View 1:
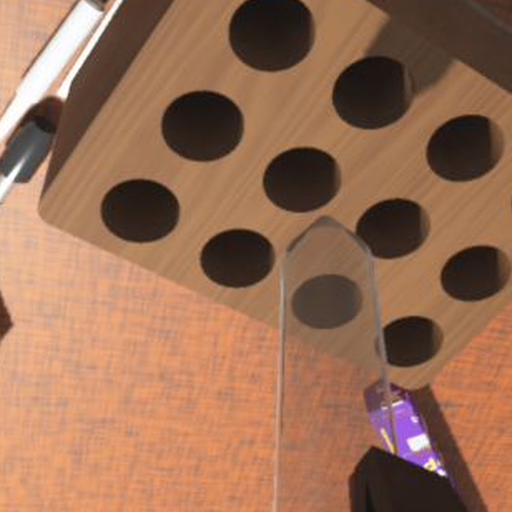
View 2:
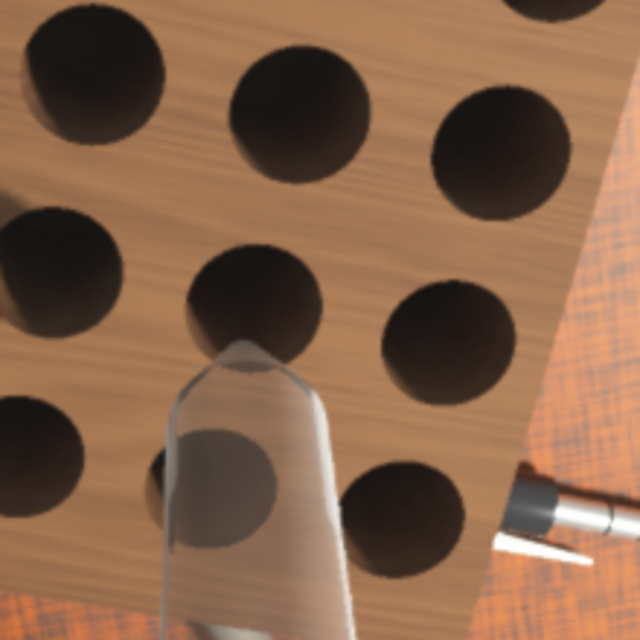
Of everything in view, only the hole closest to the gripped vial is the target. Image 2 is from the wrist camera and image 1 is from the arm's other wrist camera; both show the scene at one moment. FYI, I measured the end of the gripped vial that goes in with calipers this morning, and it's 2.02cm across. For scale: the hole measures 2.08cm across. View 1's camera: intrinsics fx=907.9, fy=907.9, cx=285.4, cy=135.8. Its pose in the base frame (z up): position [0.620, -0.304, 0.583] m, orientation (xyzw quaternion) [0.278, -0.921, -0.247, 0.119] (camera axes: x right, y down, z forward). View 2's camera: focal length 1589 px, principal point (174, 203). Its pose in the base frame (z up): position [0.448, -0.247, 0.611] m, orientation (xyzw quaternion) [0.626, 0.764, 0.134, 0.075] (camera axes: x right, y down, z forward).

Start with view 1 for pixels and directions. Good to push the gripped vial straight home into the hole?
No. Swing the gripped vial's rear end 4 deg right and 7 deg away from the camera, pivoting on its tip. Shift the gripped vial 0.4 cm left and 0.2 cm away from the camera. Then push it straight in.
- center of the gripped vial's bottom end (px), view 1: (325, 224)
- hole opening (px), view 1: (302, 180)
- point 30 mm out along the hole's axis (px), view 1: (314, 253)
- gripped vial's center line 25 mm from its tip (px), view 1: (328, 283)
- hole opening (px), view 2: (253, 309)
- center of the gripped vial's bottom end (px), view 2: (243, 356)
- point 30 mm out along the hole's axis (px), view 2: (276, 391)
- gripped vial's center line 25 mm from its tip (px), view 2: (248, 461)
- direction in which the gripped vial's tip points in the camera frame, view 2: [0.01, -0.42, 0.91]
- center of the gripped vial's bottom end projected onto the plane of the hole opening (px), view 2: (228, 297)
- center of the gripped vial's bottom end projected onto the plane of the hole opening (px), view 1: (315, 171)
